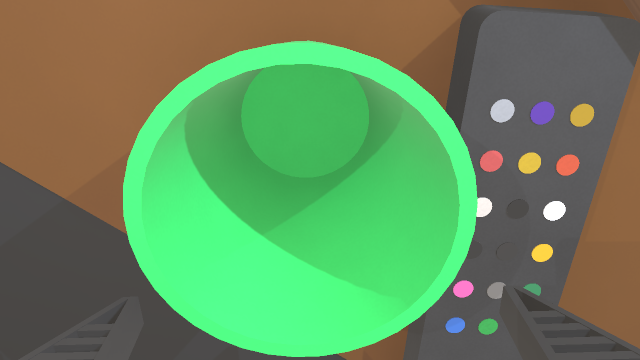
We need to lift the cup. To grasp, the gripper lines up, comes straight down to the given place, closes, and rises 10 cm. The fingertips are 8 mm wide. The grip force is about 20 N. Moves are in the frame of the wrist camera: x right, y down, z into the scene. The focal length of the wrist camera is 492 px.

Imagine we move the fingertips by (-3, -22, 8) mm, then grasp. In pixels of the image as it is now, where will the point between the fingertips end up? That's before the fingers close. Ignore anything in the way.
(308, 203)

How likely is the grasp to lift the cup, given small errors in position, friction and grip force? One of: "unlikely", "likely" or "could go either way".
likely

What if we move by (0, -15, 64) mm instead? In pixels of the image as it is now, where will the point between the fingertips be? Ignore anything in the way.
(320, 217)

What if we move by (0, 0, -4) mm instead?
(321, 309)

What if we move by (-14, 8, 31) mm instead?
(272, 303)
